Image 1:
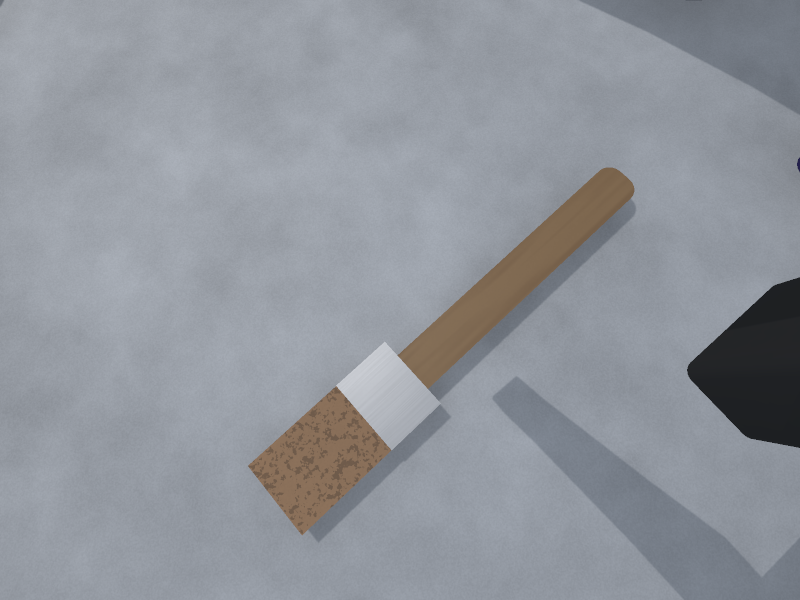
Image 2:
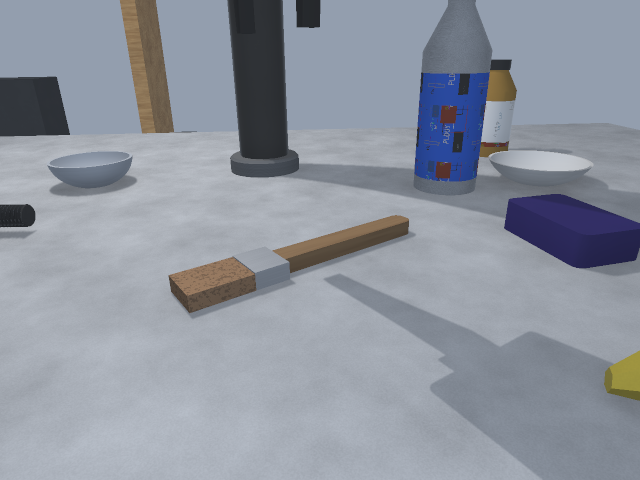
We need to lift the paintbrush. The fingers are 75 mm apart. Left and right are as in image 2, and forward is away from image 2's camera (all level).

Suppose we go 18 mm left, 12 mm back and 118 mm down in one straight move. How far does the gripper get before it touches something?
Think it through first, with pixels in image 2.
Path of the gripper's tip: (273, 30) to (255, 216)
Height above the table: 155 mm to 37 mm
Nothing is in the way.
Answer: All the way
